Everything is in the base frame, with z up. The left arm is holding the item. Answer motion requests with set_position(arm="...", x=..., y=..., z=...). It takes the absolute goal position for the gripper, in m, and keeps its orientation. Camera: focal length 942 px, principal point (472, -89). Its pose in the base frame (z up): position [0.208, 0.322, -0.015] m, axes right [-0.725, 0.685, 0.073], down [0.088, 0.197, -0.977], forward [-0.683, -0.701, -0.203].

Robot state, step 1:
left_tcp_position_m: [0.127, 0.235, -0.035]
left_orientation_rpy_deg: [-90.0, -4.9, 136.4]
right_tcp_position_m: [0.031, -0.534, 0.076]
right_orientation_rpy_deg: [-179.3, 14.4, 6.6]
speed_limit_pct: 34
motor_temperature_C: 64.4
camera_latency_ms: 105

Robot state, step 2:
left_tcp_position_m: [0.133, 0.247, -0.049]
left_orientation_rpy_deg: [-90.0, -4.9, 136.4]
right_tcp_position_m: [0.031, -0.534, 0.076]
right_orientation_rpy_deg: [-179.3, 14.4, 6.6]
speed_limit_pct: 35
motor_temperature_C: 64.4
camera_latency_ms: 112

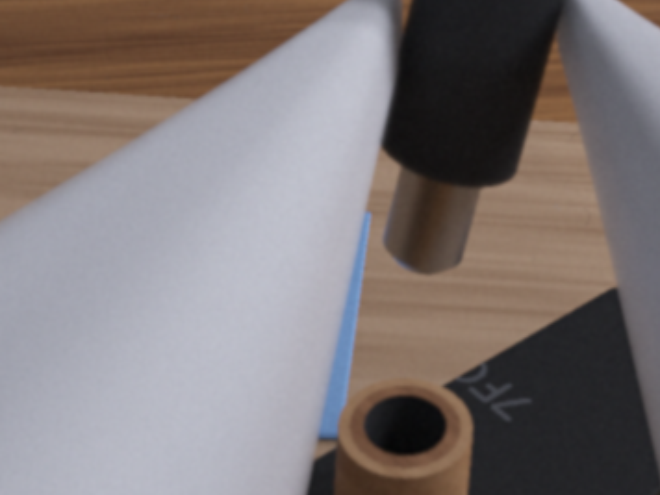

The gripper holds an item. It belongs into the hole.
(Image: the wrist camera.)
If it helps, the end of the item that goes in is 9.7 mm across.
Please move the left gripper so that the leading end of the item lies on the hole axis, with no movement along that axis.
set_position(arm="left", x=0.133, y=0.246, z=-0.049)

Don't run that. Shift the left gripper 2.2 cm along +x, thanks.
set_position(arm="left", x=0.155, y=0.247, z=-0.049)
